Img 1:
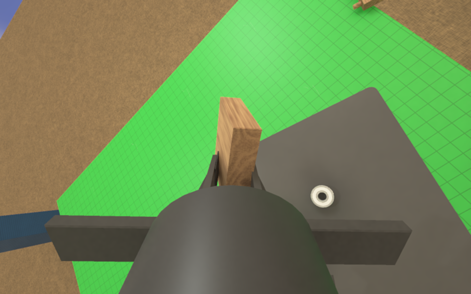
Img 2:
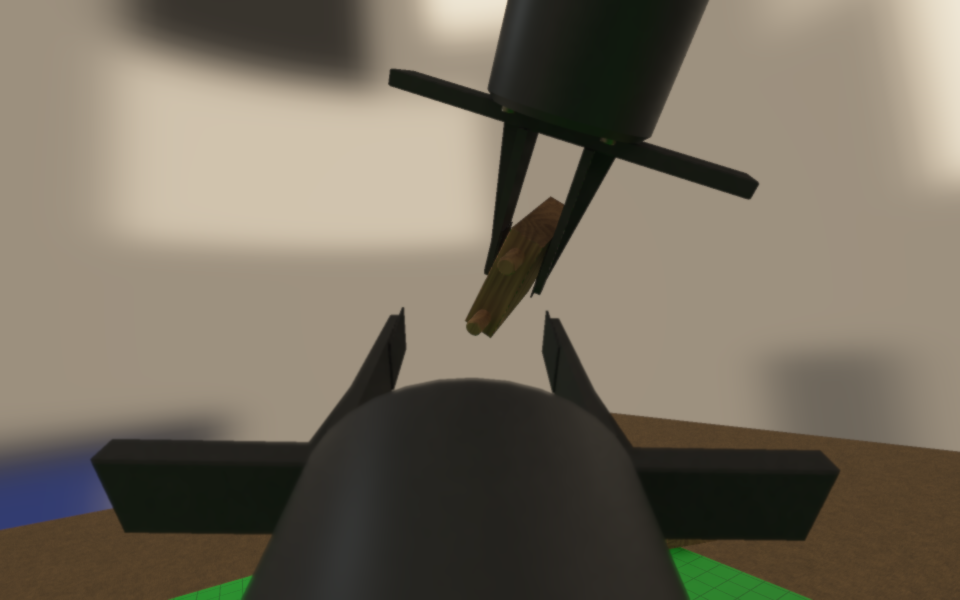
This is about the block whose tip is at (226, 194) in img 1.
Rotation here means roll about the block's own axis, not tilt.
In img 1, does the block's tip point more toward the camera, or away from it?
away

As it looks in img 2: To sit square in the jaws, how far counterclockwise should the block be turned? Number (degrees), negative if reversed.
+11

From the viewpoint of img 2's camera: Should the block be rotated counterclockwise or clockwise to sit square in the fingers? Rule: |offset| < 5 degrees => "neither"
counterclockwise

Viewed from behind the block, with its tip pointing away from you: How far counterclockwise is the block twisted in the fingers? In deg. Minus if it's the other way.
+11
